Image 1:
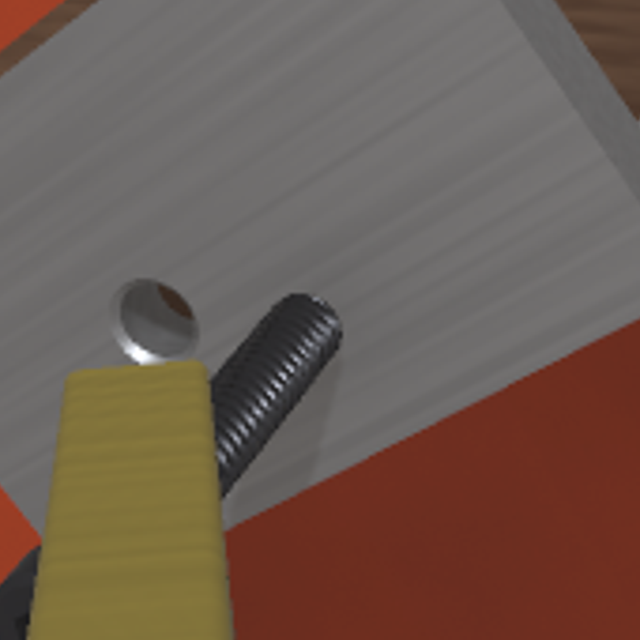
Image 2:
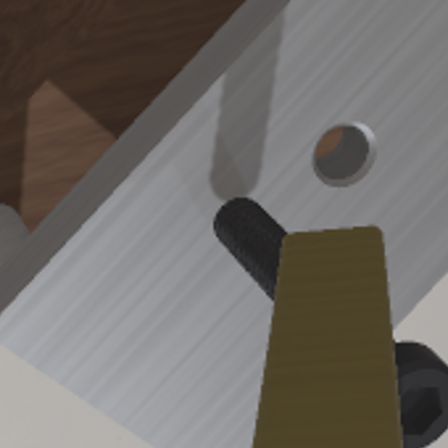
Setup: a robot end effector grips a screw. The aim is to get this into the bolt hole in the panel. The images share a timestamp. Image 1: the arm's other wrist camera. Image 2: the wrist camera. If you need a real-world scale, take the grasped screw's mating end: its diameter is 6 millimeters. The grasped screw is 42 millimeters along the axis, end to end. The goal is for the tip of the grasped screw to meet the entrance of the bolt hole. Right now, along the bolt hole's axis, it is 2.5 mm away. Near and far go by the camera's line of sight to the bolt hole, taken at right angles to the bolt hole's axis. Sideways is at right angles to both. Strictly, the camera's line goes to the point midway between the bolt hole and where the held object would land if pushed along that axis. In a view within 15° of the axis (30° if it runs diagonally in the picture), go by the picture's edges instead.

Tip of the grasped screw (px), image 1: (307, 326)
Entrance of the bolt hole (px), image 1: (153, 324)
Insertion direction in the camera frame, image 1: [0.40, -0.49, 0.77]
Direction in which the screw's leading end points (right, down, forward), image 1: [0.40, -0.50, 0.77]
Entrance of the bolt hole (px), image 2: (344, 154)
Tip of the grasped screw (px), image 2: (237, 221)
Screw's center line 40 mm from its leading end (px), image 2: (406, 400)
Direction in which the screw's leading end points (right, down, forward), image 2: [-0.44, -0.42, 0.79]
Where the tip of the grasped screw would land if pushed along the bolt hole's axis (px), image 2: (229, 212)
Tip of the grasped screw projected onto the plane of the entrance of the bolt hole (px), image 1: (318, 312)
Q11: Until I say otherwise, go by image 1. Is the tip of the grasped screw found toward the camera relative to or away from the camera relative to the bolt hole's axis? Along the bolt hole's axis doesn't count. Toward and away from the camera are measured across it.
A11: Toward
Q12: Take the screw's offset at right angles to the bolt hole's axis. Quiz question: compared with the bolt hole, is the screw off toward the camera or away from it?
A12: Toward it
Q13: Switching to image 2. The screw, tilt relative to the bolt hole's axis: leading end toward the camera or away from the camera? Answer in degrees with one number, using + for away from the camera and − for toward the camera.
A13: 0
